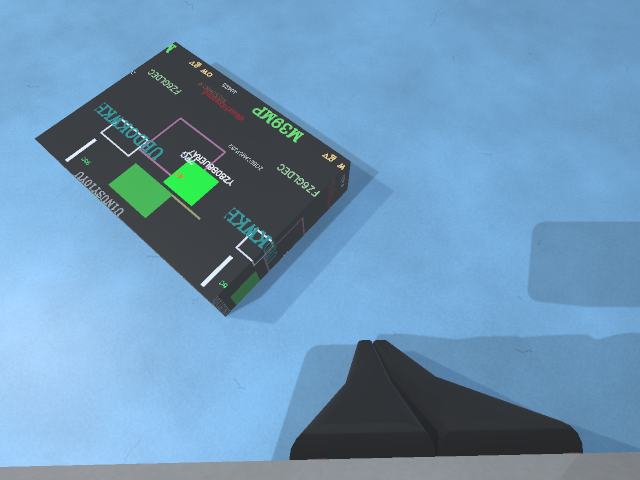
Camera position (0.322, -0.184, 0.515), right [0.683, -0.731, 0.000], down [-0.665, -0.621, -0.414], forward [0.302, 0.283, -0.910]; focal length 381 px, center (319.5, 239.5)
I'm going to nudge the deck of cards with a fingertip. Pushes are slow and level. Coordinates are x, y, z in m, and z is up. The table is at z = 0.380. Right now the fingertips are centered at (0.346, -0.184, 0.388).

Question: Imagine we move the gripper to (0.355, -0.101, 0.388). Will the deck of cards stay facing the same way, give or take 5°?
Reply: Yes.
